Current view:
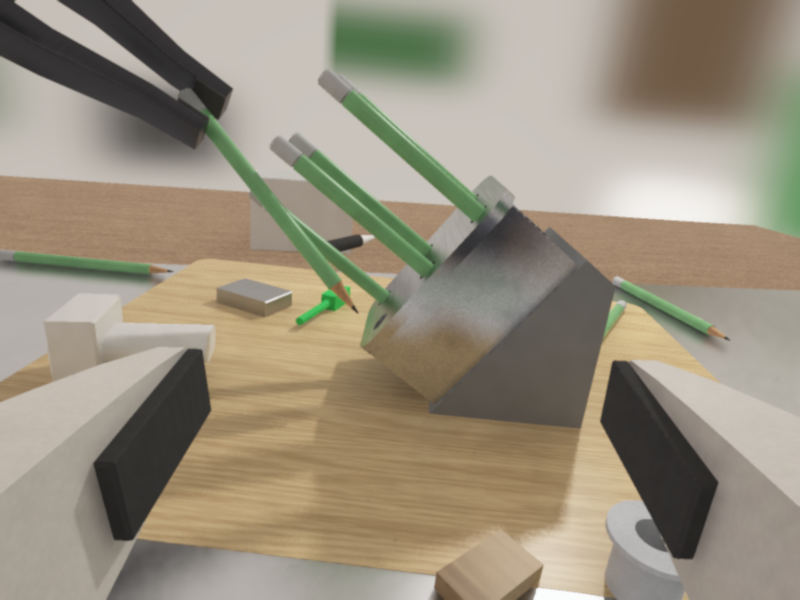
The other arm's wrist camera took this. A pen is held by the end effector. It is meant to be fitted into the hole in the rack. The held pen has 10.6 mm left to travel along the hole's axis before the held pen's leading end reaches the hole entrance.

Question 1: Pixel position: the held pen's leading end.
(358, 313)
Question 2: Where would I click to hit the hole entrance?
(379, 321)
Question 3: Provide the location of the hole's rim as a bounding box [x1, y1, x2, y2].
[372, 313, 386, 330]
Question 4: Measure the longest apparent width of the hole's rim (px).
22
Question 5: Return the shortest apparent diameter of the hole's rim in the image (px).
4
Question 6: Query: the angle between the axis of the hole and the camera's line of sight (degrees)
79
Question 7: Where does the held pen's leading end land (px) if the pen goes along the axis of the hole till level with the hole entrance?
(375, 327)
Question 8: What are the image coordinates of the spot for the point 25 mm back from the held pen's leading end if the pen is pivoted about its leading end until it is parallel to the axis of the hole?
(316, 280)
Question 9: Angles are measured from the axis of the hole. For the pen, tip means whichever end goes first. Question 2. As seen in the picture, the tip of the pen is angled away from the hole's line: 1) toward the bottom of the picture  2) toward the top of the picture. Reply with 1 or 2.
1
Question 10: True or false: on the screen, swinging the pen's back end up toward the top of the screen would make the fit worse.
True
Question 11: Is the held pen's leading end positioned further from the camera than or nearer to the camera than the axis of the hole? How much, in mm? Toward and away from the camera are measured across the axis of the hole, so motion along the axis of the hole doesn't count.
Unclear from this view: somewhere between 5 mm nearer and 6 mm further. I'd look again from closer, or from another side.
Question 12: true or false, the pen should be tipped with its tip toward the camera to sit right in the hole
false
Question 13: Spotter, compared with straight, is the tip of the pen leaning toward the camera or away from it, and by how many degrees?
Toward the camera, 9°
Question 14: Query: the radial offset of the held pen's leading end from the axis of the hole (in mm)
3
